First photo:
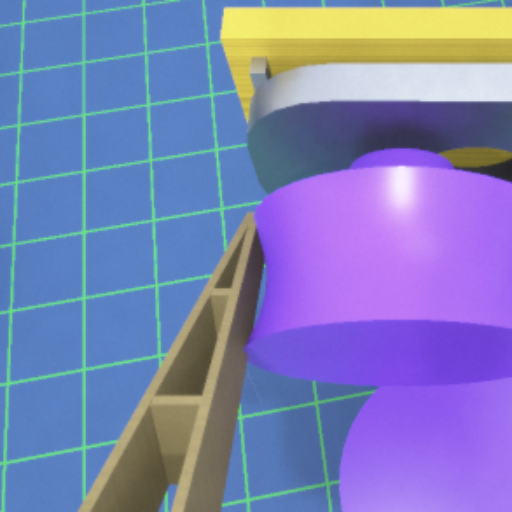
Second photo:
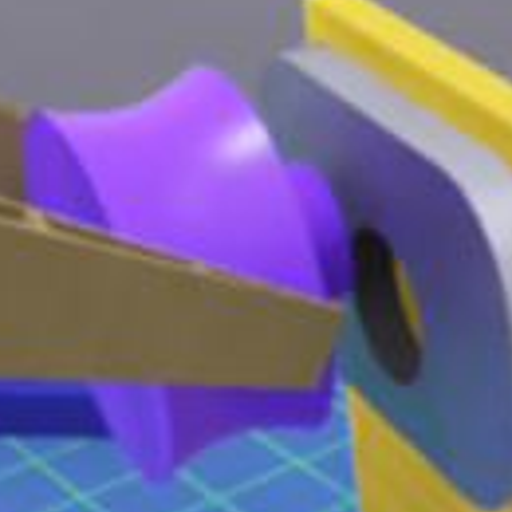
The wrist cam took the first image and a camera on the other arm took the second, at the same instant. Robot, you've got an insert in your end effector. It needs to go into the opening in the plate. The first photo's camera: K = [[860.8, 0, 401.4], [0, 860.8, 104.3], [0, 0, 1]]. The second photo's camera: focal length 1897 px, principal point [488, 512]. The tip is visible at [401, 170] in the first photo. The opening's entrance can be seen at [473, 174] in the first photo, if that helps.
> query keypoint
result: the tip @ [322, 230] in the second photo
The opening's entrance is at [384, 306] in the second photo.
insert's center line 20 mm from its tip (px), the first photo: [401, 266]
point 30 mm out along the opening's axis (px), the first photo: [479, 315]
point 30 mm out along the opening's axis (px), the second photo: [198, 359]
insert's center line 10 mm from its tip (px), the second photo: [263, 249]
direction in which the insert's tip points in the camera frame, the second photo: [0.87, -0.34, 0.35]
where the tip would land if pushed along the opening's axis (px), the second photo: [338, 226]
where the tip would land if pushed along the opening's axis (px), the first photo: [401, 158]

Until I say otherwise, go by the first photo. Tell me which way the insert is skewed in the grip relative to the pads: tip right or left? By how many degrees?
0 degrees

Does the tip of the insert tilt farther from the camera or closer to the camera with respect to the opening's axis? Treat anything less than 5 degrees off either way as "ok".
ok

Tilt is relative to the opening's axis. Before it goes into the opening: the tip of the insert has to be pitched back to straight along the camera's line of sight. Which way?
Away from the lens

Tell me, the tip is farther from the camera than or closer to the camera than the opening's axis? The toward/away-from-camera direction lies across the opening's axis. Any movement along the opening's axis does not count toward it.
closer

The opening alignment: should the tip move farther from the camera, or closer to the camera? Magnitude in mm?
8.2 mm farther
